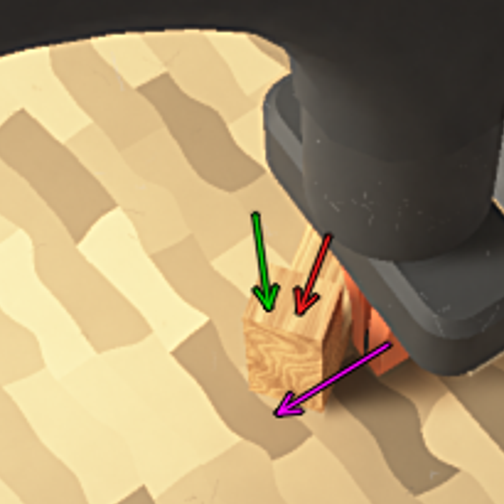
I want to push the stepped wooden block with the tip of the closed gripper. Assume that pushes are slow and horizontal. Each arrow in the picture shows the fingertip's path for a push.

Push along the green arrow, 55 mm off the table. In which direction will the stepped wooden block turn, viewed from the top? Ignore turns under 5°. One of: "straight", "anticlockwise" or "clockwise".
anticlockwise
